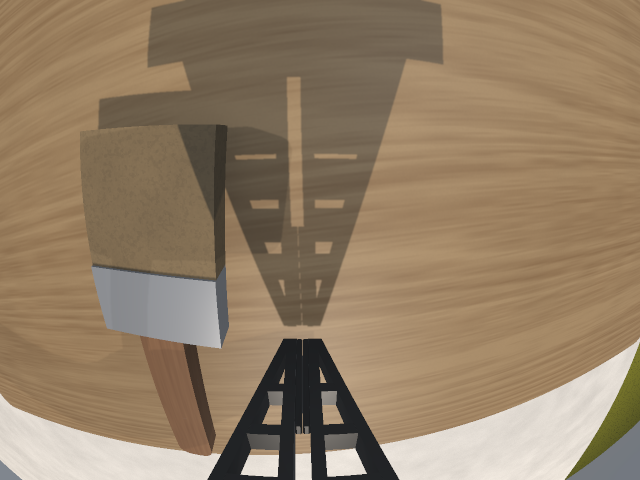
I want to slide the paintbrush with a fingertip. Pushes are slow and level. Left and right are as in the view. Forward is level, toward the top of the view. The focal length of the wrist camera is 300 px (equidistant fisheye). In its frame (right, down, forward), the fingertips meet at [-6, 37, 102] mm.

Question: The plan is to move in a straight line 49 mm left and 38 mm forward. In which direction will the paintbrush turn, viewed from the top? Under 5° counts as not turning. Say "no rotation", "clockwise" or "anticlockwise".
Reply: anticlockwise

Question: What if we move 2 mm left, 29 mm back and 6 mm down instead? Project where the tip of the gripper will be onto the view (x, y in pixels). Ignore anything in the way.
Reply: [299, 384]

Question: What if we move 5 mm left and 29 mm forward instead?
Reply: [283, 269]

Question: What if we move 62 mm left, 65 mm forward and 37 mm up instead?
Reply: [23, 191]
